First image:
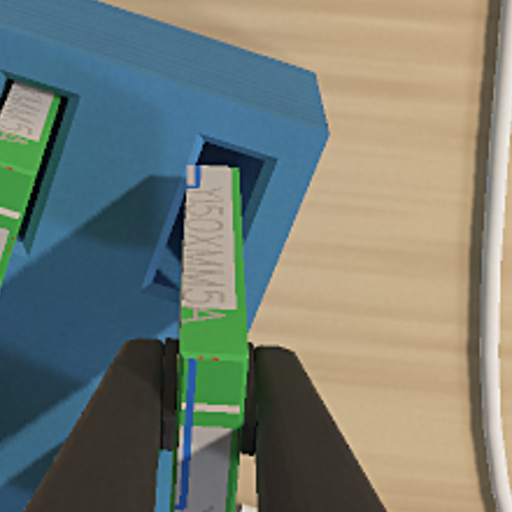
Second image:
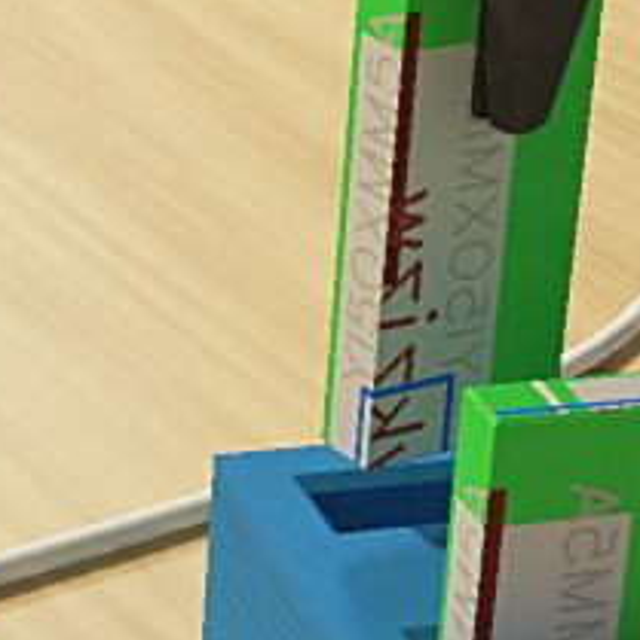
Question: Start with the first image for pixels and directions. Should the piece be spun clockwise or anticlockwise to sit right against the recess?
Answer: clockwise
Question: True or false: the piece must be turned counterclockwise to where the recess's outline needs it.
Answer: False
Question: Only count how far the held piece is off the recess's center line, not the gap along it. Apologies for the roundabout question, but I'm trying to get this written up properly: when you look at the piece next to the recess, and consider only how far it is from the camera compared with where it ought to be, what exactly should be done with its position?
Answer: Move it farther from the camera
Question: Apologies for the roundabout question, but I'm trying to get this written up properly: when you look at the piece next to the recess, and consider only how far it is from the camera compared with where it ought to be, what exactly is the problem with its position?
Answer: It's too close to the camera
